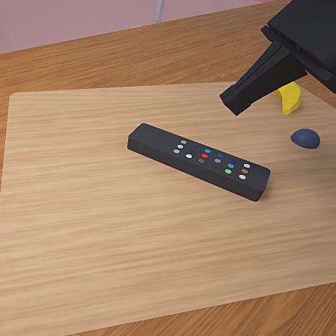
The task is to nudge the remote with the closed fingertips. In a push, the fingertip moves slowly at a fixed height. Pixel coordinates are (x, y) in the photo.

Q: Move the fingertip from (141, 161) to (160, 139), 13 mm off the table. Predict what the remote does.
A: It slides, and turns clockwise by about 25° (seen from above).
